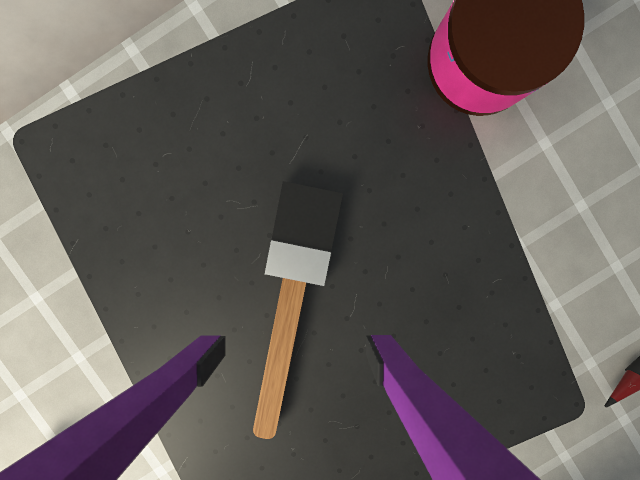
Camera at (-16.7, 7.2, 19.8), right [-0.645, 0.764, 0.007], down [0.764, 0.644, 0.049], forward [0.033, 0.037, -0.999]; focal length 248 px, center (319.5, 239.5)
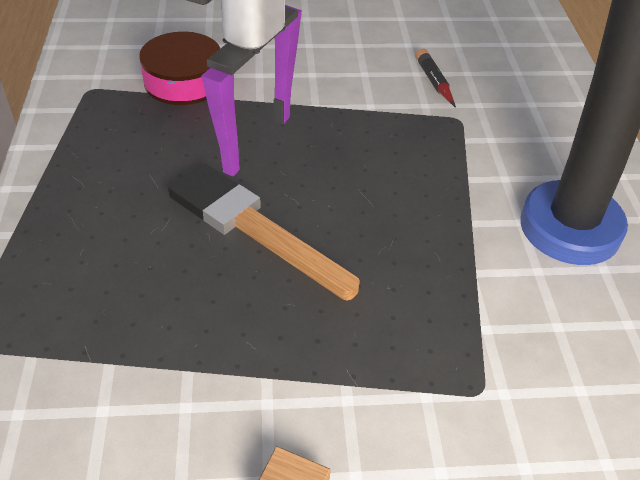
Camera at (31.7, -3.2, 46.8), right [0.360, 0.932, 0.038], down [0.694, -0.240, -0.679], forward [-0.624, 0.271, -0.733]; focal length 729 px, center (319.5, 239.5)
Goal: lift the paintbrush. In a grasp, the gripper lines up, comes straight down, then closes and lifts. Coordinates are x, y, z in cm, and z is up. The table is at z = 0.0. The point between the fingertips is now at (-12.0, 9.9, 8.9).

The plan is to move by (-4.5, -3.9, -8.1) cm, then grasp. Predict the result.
It's held firmly, and lifts cleanly.
